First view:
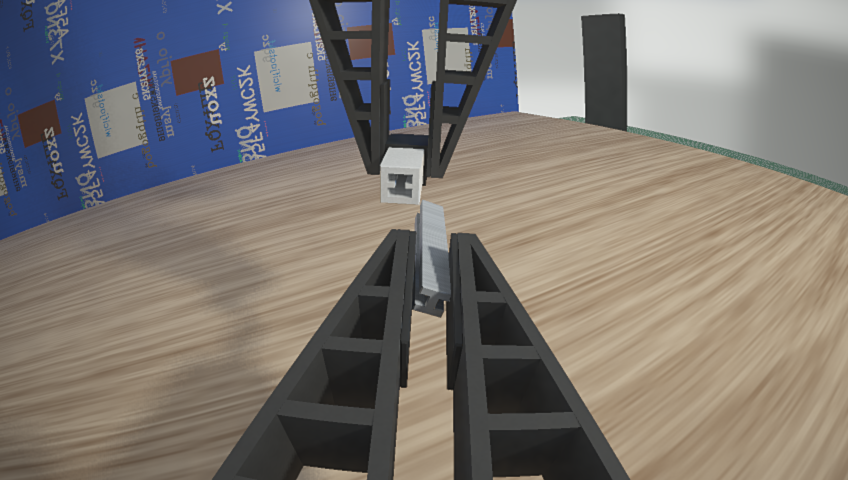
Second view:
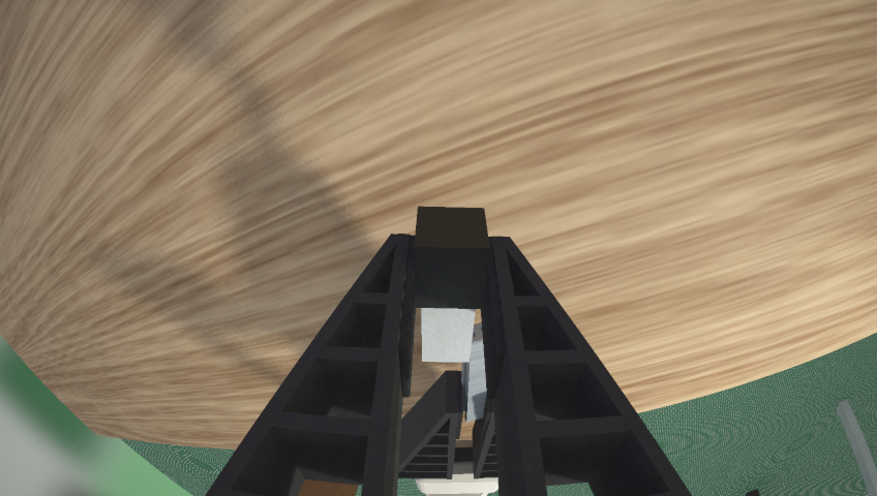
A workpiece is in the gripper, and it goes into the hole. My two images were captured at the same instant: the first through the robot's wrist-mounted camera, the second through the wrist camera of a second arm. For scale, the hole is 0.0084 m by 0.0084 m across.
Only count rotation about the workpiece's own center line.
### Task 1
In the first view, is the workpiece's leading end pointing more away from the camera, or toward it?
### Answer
away
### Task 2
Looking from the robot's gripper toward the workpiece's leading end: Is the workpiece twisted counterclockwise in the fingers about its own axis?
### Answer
no
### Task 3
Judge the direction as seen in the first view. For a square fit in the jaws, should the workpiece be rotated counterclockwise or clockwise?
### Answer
counterclockwise
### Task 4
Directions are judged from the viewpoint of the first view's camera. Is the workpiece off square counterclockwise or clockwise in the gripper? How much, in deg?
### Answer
clockwise, 17°
